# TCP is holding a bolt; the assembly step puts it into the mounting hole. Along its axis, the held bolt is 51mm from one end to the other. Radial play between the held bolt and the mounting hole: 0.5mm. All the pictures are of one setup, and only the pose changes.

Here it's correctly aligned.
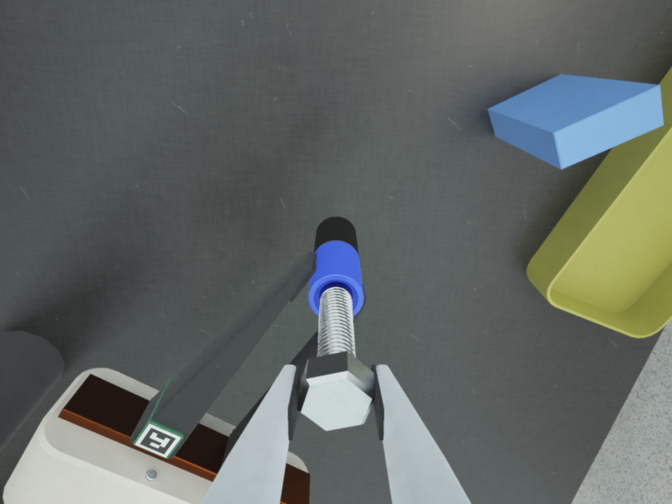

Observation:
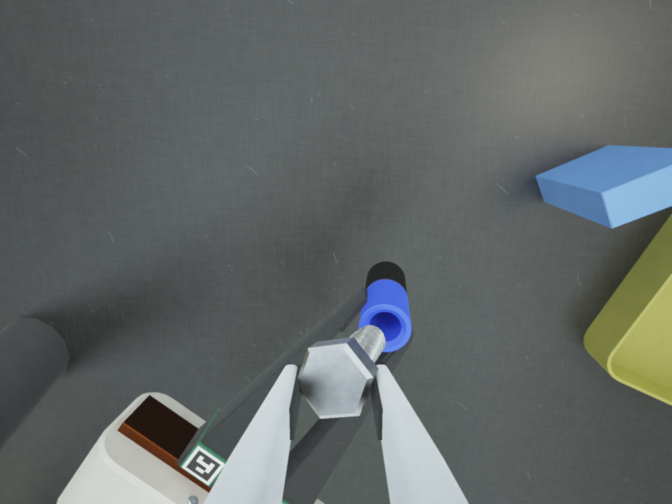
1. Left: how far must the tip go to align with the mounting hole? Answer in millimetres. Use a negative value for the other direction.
-5
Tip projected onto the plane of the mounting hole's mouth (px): (371, 332)
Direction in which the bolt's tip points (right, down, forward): [0.28, -0.01, 0.96]
